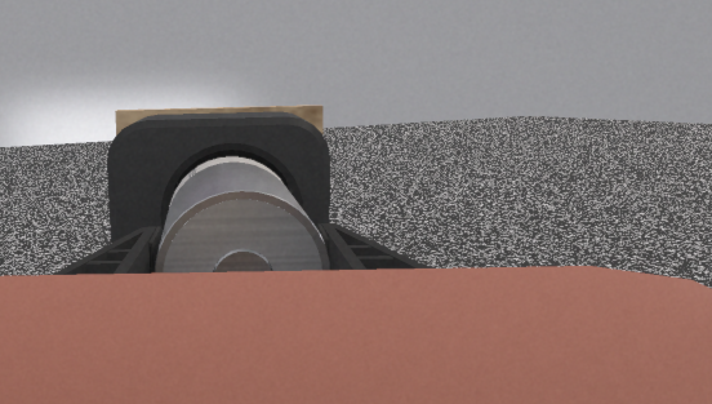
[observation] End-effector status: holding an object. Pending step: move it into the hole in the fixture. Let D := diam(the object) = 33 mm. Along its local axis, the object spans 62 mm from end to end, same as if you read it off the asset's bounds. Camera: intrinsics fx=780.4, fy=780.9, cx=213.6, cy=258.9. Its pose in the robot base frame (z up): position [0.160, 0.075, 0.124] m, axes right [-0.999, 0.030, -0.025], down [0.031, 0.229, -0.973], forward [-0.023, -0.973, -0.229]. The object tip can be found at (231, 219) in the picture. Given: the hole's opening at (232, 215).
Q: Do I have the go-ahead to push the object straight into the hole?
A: Yes. It's lined up and straight, so slide it straight in.
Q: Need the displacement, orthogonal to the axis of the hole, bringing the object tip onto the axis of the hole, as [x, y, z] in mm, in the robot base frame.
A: [-0.2, 0.0, 0.0]
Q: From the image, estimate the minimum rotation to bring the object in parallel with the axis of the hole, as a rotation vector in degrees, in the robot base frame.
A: [0, 0, -2]
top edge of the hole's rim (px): (232, 150)
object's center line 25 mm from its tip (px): (235, 239)
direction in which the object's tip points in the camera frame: [-0.01, -0.23, 0.97]
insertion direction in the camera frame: [0.02, -0.23, 0.97]
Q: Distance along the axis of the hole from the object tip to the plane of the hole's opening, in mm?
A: Hard to tell from nearly end-on: about 0 to 16 mm. A side view would help.
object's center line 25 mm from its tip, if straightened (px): (231, 239)
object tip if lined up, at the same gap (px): (232, 219)
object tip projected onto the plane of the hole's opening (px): (231, 214)
